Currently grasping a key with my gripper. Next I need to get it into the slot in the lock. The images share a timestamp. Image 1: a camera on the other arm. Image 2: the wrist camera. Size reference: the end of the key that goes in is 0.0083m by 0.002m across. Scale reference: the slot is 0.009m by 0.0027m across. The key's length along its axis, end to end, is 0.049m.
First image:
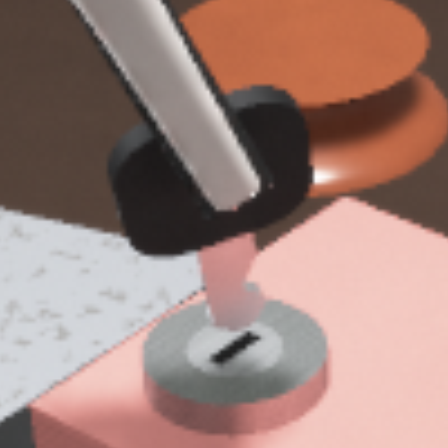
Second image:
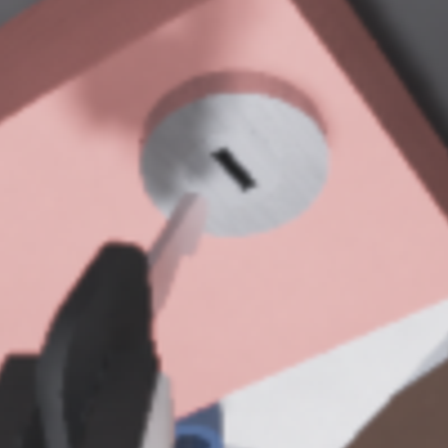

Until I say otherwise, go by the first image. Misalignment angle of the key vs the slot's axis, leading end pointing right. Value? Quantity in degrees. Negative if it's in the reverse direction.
+4
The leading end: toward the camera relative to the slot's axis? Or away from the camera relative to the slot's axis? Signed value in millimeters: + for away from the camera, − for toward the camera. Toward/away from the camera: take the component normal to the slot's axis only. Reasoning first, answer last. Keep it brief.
The first image: leading end at (241, 323), slot at (234, 348)
The second image: leading end at (200, 206), slot at (234, 169)
Let g be the gap along the axis, d the offset away from the first image's camera, and s the offset to the right in the first image
s ≈ 1.1 mm
In the first image it looks 3.5 mm out along the axis: 0.81 g + 0.58 d = 3.5
In the second image it looks -5.0 mm across the axis (right is positive): 0.96 d - 0.28 s = -5.0
Solving: g = 7.8 mm, d = -4.9 mm
=> -4.9
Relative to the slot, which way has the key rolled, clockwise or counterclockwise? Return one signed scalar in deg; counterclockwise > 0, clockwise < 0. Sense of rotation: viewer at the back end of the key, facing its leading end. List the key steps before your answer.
Across its leading end, its midline runs from (232, 326) to (249, 321)
Matched to the slot, that would run from (235, 329) to (246, 318)
So it's rolled about 31° clockwise
=> -31
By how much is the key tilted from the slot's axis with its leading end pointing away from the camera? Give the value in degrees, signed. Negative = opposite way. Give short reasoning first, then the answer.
If it were straight, the key would be seen about 55° from end-on
It's seen about 34° from end-on
Its back end leans 55 - 34 = 21° toward the camera, so its leading end points away from the camera
=> +21
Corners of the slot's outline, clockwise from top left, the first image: (207, 359), (248, 331), (261, 337), (221, 365)
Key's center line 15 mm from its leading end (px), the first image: (229, 264)
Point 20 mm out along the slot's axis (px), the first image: (227, 234)
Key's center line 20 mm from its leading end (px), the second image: (149, 290)
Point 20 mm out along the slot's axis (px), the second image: (240, 268)
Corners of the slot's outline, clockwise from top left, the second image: (209, 154), (225, 145), (259, 184), (243, 192)
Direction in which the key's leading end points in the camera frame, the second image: [0.25, -0.63, 0.74]
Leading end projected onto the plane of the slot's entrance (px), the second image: (200, 170)
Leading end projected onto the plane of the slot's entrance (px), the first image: (243, 367)
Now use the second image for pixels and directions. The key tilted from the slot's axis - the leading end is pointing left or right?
Right
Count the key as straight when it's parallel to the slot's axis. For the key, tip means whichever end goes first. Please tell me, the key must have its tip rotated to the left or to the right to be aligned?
To the left.
